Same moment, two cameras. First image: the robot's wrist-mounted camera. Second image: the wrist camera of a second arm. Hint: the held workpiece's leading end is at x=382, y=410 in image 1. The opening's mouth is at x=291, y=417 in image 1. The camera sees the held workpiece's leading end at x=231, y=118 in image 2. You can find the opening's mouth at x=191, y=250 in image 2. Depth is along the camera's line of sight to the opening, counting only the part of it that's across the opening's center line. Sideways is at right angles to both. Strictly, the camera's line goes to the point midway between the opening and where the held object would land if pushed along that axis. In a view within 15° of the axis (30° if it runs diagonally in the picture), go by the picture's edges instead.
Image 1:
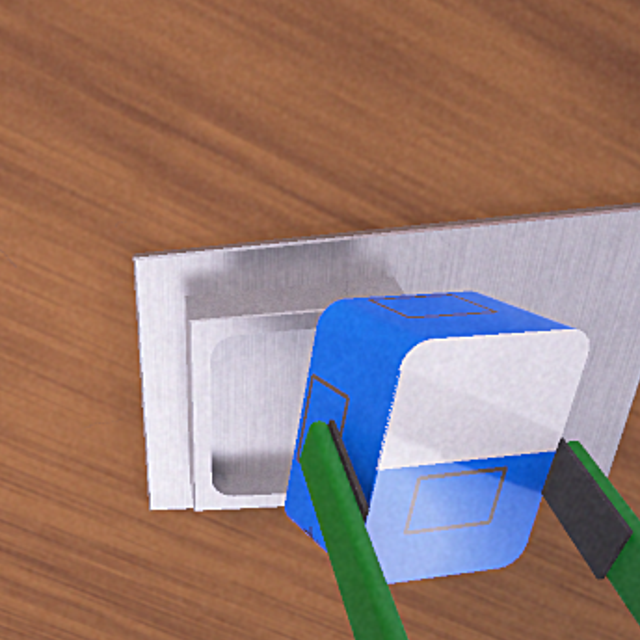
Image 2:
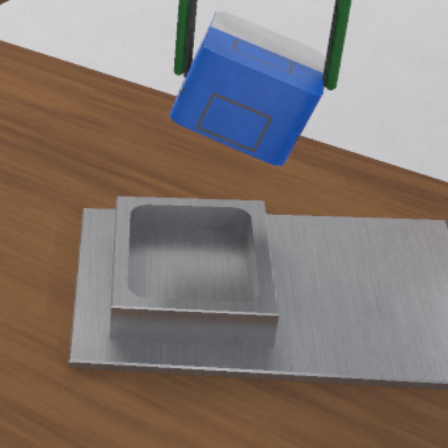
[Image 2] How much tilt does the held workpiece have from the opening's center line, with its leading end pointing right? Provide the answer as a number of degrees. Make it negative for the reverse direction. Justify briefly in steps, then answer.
Leading end at x=231, y=118
20 mm back along its center line: x=262, y=59
If it were straight, that would be at x=238, y=58
The difference has a component of 23.9 px right
At about 3.57 px/mm, that's 23.9 / 3.57 = 6.7 mm
Its tail end leans asin(6.7 / 20) = 20° that way, so its leading end points left
Final answer: -20

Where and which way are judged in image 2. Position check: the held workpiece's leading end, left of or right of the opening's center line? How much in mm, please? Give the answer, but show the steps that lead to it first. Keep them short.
Leading end at x=231, y=118, opening at x=191, y=250
Gap along the axis ≈ 32.5 mm
Pushed straight in, it lands at x=221, y=207
Its miss has a component of 25.4 px right
Scale that way ≈ 3.31 px/mm
Offset = 25.4 / 3.31 = 7.7 mm
Final answer: 7.7 mm right

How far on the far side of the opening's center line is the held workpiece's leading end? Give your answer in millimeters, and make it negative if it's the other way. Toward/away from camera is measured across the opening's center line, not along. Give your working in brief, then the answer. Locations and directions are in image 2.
Image 2: leading end at x=231, y=118, opening at x=191, y=250
Image 1: leading end at x=382, y=410, opening at x=291, y=417
Let g be the gap along the axis, d the offset away from image 2's camera, and s the offset to the right in image 2
s ≈ 7.7 mm
In image 2 it looks 40.5 mm out along the axis: 0.8 g + 0.6 d - 0.01 s = 40.5
In image 1 it looks 3.6 mm out along the axis: 0.6 g - 0.75 d + 0.29 s = 3.6
Solving: g = 32.6 mm, d = 24.2 mm
Final answer: 24.2

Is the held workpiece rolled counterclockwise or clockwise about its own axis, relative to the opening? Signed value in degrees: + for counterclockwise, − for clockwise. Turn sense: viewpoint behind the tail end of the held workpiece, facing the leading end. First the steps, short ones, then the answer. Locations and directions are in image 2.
Across its leading end, its midline runs from x=176, y=95 to x=286, y=142
Matched to the opening, that would run from x=176, y=99 to x=286, y=138
So it's rolled about 10° clockwise
Final answer: -10

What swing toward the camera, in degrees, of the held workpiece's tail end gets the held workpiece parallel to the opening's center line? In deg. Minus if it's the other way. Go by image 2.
10
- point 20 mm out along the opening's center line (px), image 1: x=308, y=469
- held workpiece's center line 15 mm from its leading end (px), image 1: x=436, y=443
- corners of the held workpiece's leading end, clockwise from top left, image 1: x=320, y=299, x=491, y=289, x=434, y=504, x=280, y=523
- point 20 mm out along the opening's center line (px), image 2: x=196, y=196
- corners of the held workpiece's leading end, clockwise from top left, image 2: x=185, y=73, x=289, y=117, x=283, y=170, x=167, y=120
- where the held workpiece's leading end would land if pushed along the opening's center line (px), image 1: x=342, y=327
